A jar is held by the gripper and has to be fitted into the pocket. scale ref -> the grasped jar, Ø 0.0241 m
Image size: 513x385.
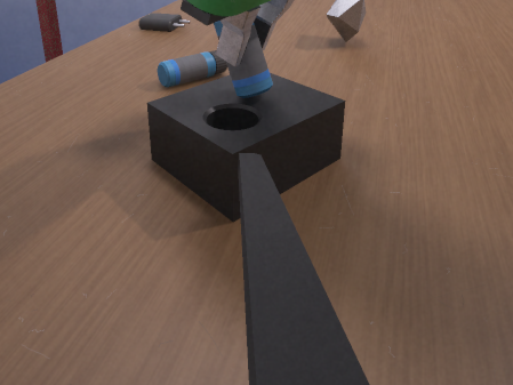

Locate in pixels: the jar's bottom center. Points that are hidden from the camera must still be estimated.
(255, 92)

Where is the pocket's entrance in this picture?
(232, 116)

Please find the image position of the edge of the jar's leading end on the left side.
(240, 97)

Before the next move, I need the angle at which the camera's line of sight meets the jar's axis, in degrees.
79°

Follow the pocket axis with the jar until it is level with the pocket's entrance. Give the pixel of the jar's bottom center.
(255, 97)

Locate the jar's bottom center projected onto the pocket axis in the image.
(232, 110)

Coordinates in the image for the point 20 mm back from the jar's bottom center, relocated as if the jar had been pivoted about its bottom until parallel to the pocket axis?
(256, 62)

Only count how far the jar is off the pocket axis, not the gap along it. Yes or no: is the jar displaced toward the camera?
No

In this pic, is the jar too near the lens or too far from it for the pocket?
Too far

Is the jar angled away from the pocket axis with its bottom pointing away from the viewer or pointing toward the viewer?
toward

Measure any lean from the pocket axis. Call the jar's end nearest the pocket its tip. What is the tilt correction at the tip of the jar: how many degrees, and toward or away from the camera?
13° away from the camera

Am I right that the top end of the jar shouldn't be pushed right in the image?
No

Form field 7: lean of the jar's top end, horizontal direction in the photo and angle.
Left, 18°
